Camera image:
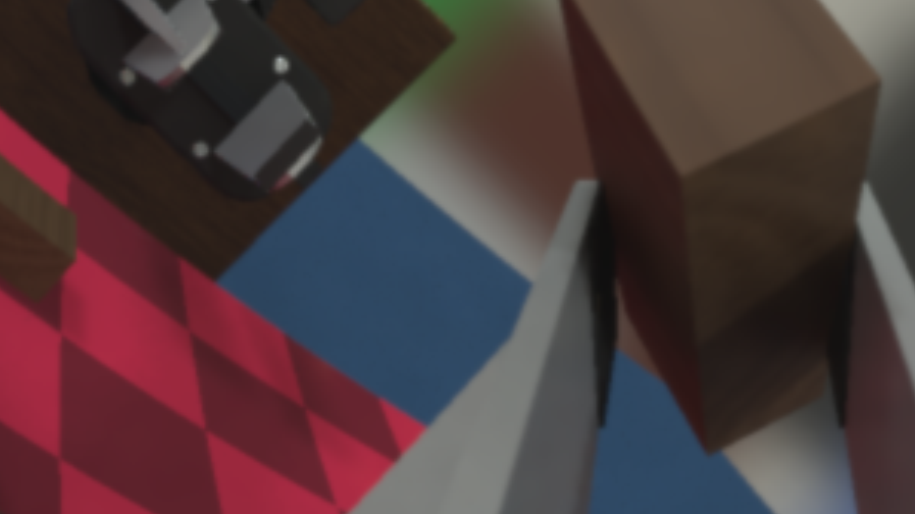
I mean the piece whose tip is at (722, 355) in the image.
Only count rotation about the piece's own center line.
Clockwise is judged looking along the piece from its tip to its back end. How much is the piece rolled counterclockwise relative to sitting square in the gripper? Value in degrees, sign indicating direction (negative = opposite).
-28.6
